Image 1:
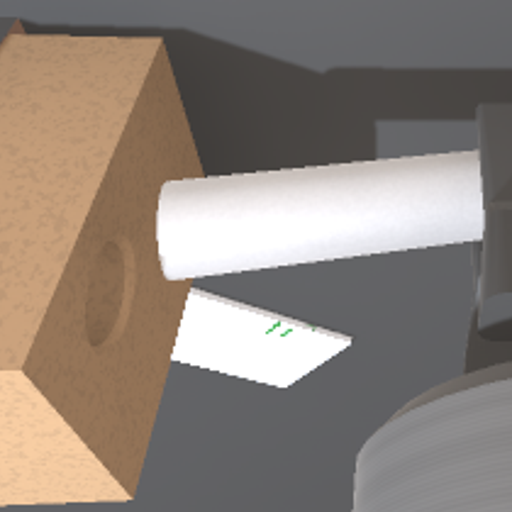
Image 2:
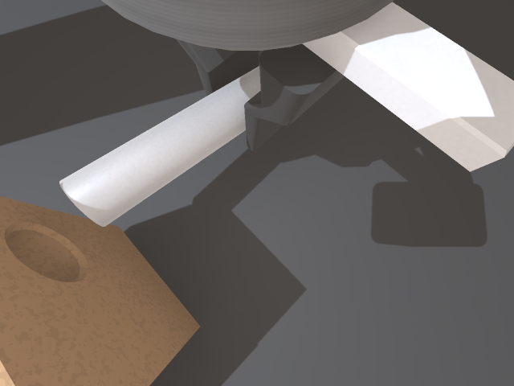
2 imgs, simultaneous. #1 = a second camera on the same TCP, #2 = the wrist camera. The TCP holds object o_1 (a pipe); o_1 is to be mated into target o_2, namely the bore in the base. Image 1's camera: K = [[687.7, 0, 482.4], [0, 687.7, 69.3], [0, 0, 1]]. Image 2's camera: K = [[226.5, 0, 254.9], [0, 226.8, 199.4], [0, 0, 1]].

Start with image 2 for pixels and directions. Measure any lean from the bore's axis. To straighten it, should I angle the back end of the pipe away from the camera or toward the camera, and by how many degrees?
Toward the camera, 7 degrees
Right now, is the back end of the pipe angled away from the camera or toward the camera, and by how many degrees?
Away from the camera, 7 degrees
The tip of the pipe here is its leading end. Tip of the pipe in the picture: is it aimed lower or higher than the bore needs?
higher
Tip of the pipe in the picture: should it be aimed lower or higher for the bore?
lower
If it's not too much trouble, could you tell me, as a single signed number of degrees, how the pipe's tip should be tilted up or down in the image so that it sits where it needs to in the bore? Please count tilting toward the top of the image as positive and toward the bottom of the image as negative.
-6°
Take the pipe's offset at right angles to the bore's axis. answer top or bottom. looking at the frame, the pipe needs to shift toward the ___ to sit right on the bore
bottom
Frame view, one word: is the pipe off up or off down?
up
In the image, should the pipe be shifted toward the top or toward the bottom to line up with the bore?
Toward the bottom
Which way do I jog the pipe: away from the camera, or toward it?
toward
